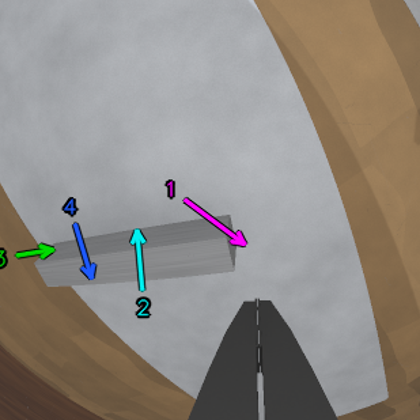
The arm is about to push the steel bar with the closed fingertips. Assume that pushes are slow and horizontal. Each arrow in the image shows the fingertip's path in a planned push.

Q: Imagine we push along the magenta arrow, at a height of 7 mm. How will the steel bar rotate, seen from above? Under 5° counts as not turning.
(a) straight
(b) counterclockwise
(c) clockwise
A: c
